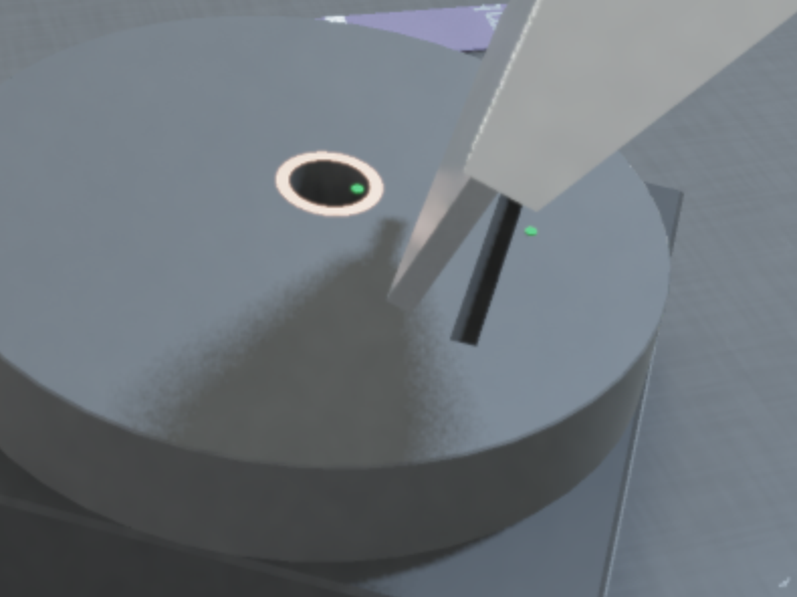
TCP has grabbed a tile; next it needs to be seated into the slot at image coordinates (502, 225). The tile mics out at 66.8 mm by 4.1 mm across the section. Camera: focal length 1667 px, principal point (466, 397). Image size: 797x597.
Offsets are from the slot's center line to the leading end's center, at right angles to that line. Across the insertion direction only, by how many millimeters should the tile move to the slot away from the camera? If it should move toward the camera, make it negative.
+24.1 mm
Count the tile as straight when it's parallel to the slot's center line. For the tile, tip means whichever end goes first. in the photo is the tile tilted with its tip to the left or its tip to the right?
left
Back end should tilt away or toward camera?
away
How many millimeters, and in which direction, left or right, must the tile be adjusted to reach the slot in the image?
9.1 mm, right
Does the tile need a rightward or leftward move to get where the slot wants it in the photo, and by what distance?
Rightward, 9.1 mm
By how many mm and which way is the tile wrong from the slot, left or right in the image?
9.1 mm left
